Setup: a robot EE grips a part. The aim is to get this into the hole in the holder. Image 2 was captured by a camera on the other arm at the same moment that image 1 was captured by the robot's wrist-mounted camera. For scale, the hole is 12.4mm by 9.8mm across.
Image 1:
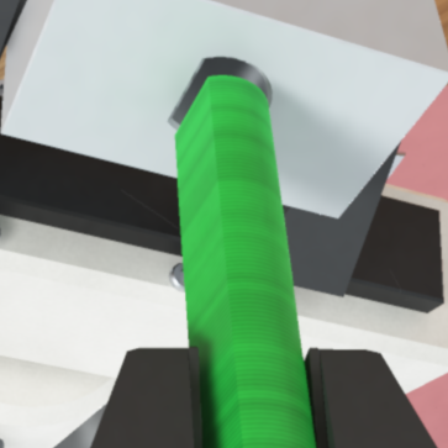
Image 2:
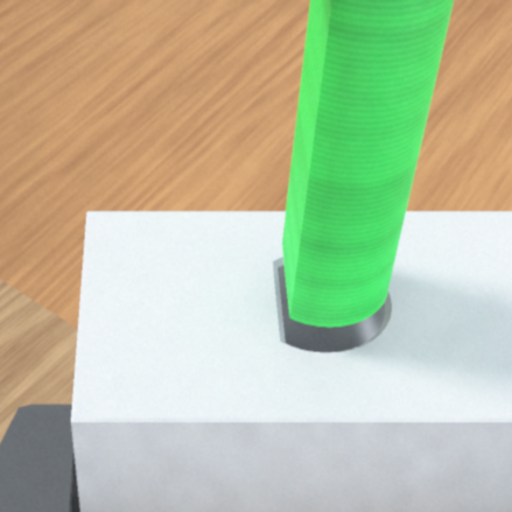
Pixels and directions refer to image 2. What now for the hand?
It's lined up and straight, so guide it straight in.

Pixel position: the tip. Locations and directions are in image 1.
(217, 114)

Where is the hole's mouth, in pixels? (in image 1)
(215, 99)

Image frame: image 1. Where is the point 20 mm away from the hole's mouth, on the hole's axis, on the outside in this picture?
(227, 227)

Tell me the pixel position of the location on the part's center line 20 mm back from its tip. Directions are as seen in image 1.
(230, 244)

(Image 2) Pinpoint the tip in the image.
(322, 279)

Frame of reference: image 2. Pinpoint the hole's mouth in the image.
(319, 300)

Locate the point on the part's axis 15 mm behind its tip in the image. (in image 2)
(343, 148)

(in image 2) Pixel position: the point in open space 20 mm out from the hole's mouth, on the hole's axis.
(346, 124)

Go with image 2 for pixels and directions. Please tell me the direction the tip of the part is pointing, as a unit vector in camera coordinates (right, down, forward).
[-0.01, 0.67, 0.74]

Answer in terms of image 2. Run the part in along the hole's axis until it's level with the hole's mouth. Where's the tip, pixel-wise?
(319, 299)

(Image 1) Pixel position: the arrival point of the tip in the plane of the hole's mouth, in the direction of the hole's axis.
(216, 98)

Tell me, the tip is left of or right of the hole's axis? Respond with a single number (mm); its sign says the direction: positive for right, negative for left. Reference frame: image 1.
0.1
